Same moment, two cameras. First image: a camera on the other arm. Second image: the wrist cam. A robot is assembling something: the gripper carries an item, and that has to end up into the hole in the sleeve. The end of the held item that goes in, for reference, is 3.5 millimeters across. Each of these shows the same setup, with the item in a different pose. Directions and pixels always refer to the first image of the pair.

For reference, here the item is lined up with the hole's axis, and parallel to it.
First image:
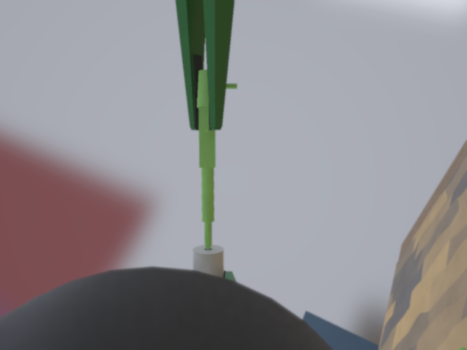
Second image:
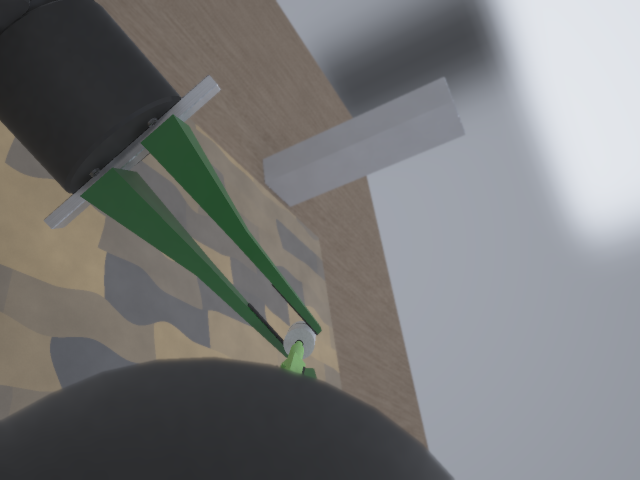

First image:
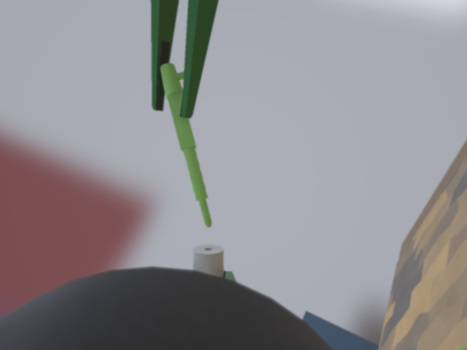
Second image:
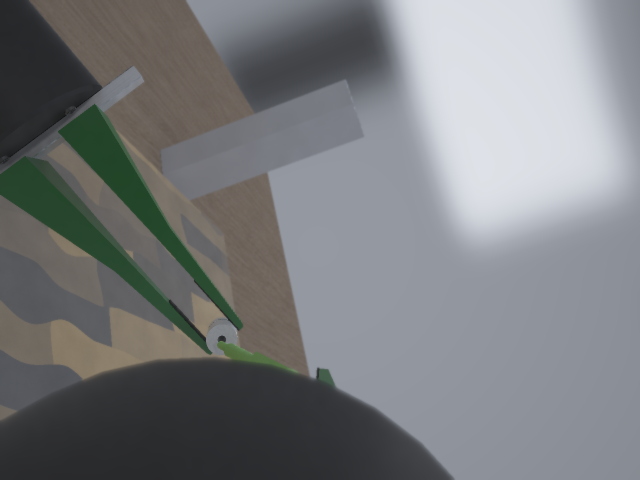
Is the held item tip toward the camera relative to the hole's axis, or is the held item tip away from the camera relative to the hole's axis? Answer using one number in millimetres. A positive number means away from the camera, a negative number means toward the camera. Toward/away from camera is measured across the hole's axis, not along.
-1
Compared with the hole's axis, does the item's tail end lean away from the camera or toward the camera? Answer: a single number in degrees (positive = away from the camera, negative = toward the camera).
15
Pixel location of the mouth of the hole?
(208, 249)
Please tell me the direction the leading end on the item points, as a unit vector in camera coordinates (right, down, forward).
[0.26, 0.96, -0.13]
